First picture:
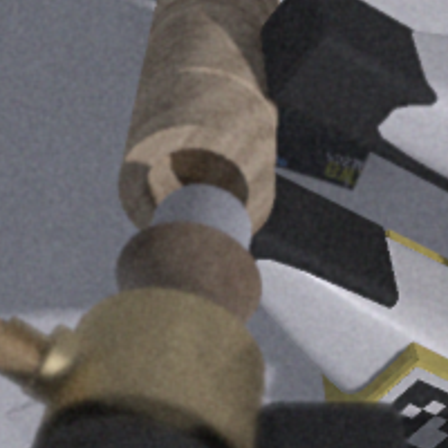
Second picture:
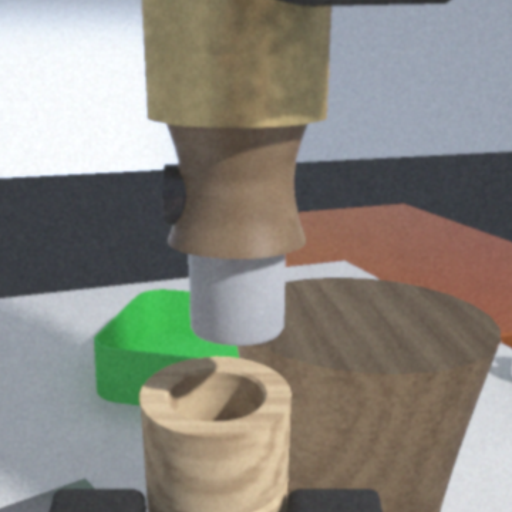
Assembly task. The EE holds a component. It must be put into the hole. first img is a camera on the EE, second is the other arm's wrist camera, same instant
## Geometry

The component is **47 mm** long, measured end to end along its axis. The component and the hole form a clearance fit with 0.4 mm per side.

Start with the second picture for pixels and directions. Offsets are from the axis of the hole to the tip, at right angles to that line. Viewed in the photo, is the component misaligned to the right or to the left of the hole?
Right

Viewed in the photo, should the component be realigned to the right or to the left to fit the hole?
Left

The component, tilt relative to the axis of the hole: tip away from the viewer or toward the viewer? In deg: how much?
toward, 5 degrees

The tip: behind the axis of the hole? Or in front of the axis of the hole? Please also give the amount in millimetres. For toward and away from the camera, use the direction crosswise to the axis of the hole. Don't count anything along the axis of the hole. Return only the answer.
0 mm
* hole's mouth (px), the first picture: [195, 191]
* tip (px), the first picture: [203, 223]
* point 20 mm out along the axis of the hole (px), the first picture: [178, 331]
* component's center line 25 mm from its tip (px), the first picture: [154, 414]
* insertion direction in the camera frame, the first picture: [0.09, -0.58, 0.81]
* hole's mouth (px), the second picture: [215, 393]
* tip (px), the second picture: [237, 328]
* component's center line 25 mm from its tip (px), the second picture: [236, 52]
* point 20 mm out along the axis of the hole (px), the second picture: [213, 202]
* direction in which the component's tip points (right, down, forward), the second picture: [0.00, 0.92, 0.38]
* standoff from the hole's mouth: 7 mm
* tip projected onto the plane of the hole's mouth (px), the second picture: [237, 393]
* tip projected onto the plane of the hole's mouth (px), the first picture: [208, 177]
